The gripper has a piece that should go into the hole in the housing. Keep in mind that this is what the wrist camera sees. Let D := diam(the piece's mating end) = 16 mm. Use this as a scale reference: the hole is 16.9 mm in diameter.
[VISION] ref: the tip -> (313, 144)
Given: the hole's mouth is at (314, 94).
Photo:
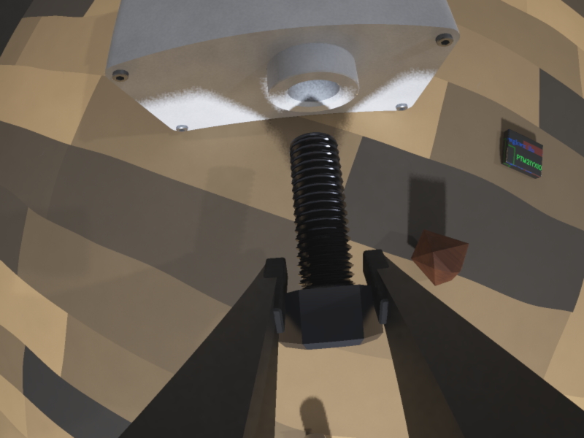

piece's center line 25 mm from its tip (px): (320, 218)
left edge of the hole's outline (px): (288, 97)
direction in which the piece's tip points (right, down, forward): [-0.06, -0.95, 0.32]
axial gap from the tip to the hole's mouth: 16.0 mm
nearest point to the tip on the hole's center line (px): (319, 140)
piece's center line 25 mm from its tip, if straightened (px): (320, 222)
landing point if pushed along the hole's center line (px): (308, 100)
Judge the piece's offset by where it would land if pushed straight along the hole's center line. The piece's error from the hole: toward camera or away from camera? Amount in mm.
Away from camera, 4.2 mm.
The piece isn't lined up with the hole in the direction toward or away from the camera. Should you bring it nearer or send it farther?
Nearer
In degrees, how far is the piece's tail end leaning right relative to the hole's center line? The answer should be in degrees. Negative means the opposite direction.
+1
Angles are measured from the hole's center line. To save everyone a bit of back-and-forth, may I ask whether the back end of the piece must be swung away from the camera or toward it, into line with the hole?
Away
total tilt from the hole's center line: 14°
